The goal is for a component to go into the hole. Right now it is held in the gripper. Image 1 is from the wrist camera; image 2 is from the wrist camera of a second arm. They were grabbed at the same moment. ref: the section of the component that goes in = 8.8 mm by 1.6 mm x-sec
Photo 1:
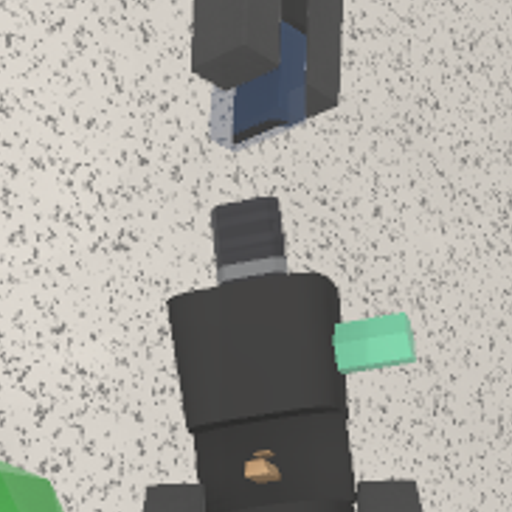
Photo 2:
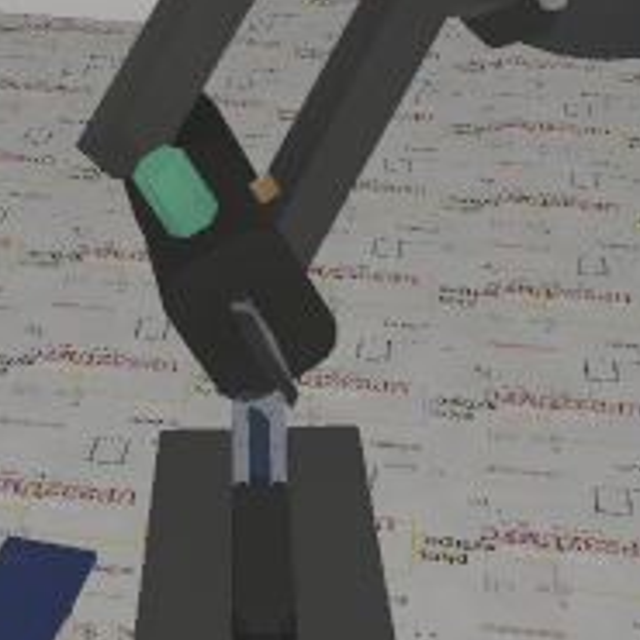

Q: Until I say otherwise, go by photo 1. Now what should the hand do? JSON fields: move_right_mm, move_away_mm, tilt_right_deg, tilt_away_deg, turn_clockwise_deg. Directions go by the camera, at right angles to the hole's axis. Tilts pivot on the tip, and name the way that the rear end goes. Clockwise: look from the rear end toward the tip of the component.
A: {"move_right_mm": 1.3, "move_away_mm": 1.7, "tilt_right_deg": -9, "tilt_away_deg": -9, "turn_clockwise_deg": -28}
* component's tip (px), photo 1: [242, 202]
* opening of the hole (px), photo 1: [256, 130]
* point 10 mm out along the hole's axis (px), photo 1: [253, 200]
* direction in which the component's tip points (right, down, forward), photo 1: [-0.11, -0.93, 0.36]
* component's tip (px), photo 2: [279, 377]
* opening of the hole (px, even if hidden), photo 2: [259, 446]
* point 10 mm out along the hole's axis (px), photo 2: [258, 387]
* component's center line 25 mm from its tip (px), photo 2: [224, 257]
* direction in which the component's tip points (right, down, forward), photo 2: [0.23, 0.34, -0.91]
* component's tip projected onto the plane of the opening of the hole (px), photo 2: [281, 443]
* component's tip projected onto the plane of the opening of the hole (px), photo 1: [246, 123]
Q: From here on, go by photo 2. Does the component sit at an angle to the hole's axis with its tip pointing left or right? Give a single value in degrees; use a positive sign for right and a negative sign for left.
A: 13
